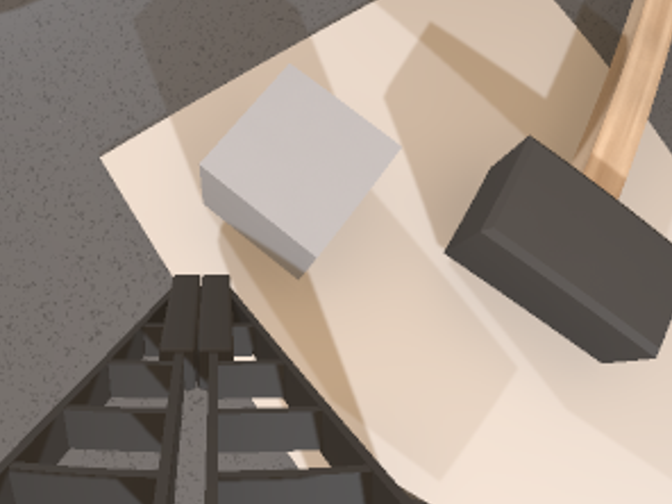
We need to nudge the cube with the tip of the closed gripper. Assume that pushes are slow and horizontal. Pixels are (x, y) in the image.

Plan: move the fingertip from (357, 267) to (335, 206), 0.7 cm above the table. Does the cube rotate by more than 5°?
Yes.
